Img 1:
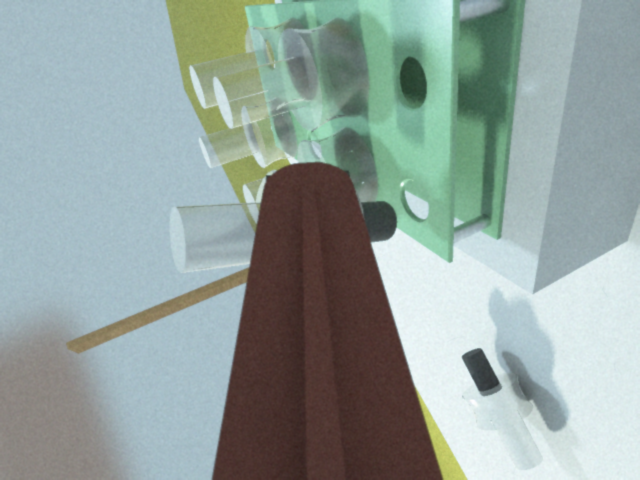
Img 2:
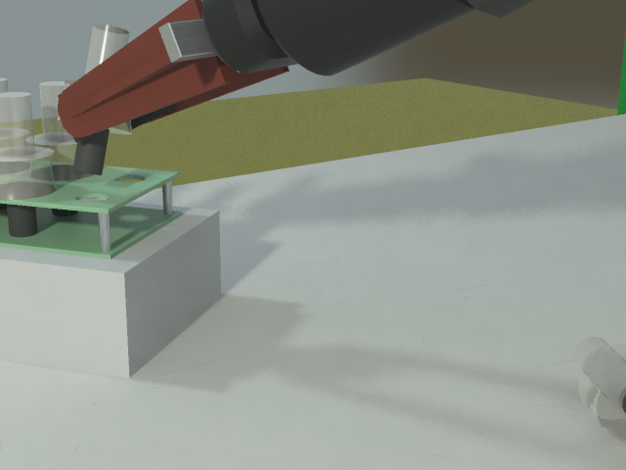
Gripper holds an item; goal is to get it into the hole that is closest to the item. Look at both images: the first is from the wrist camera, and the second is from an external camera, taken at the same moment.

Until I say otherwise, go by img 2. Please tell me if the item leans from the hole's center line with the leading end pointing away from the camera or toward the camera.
Toward
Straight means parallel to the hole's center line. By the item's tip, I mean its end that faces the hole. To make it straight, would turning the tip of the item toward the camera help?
No
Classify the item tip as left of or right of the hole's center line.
Left
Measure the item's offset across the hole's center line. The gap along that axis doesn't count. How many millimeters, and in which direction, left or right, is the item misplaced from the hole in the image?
1 mm, left
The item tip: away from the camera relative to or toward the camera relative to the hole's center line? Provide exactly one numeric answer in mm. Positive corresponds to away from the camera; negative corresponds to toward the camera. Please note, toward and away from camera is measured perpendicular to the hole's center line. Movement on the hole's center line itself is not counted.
-3
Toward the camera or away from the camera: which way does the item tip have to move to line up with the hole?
Away
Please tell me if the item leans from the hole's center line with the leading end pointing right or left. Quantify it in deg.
Left, 12.7°
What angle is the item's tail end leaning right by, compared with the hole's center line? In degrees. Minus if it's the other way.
12.7
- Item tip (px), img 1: (384, 220)
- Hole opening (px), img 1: (413, 200)
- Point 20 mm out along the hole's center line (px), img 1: (364, 221)
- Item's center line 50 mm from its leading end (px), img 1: (244, 233)
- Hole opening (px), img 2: (91, 197)
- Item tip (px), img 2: (87, 173)
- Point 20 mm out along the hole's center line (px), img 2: (89, 155)
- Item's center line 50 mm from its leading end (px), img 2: (105, 67)
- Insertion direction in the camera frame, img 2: [-0.01, 0.96, 0.29]
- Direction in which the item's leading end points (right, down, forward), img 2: [-0.16, 0.99, -0.01]
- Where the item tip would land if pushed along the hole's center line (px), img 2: (88, 198)
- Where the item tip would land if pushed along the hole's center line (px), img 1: (413, 208)
